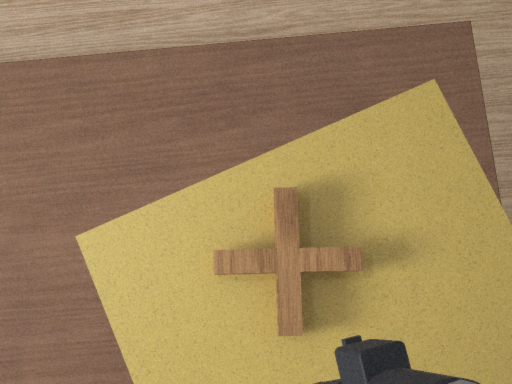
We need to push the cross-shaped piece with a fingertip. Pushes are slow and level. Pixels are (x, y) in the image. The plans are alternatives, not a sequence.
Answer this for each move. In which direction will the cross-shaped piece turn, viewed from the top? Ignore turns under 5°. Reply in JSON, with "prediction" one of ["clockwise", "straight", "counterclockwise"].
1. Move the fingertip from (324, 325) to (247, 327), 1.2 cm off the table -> {"prediction": "clockwise"}
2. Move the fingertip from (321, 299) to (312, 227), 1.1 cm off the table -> {"prediction": "counterclockwise"}
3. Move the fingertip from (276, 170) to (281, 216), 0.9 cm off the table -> {"prediction": "straight"}
